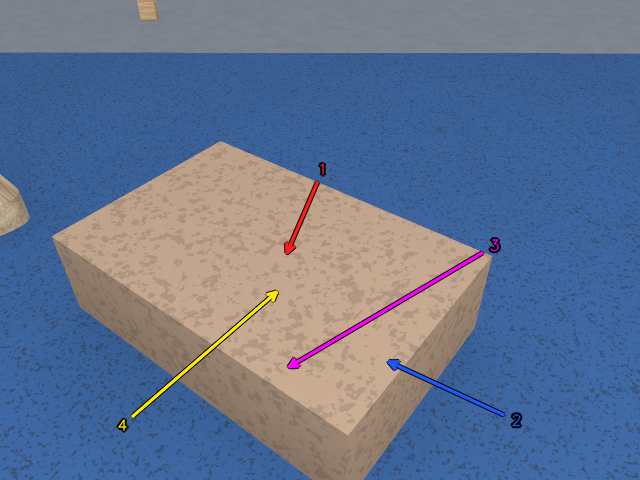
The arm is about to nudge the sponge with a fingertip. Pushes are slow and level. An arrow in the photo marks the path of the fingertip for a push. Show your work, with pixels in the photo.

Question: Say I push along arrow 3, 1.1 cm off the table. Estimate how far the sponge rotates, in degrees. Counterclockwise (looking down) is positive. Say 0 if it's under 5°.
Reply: Center of mass: [269, 283]
Path: [482, 253] to [289, 366]
Looking along the push, its line passes 2.7 cm left of the center of mass.
Pushing on the left turns it clockwise.
Answer: -39
